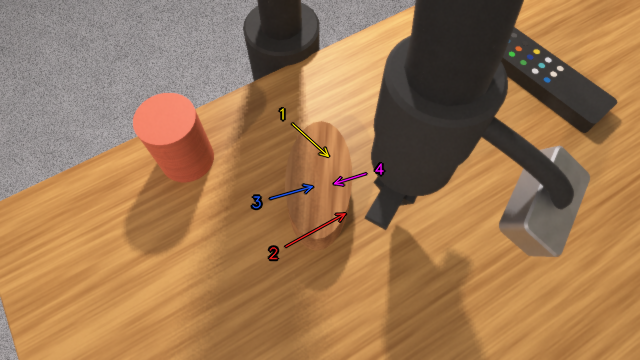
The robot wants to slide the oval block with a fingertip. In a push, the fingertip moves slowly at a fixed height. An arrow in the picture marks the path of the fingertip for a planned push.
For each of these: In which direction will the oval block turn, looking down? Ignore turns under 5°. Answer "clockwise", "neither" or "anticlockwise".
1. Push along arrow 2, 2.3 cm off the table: anticlockwise
